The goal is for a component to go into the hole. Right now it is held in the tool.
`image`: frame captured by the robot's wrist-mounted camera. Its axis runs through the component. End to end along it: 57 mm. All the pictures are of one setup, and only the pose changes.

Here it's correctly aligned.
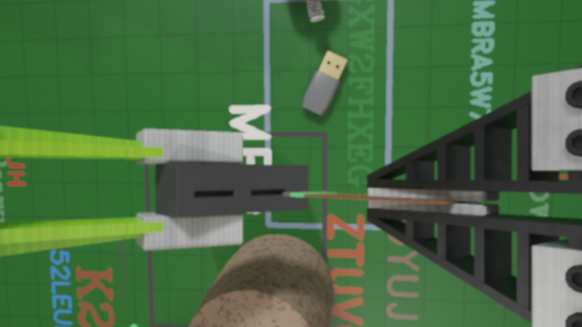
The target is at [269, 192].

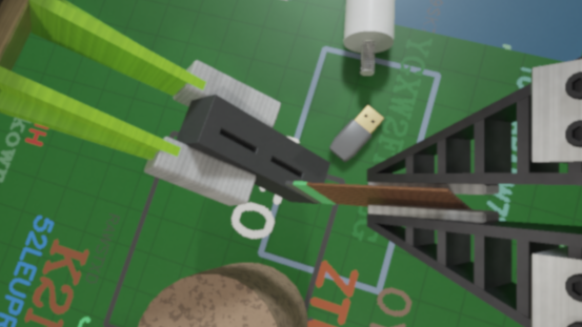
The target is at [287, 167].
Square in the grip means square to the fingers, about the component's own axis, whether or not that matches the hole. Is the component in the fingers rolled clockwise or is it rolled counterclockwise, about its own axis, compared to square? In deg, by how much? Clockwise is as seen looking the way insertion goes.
clockwise, 27°
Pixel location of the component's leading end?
[300, 192]
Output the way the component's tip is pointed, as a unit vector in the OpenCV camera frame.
[-0.60, -0.02, 0.80]

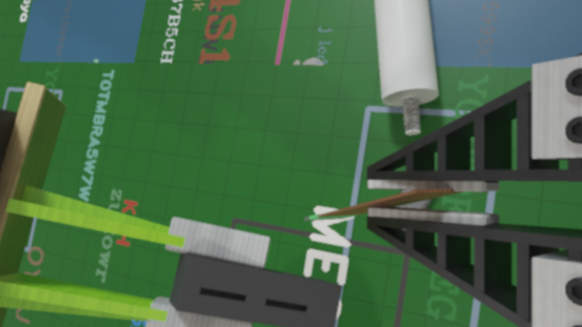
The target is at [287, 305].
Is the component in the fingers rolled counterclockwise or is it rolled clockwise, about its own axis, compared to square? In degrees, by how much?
counterclockwise, 1°
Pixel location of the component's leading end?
[323, 218]
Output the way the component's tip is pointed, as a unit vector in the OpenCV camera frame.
[-0.36, 0.19, 0.91]
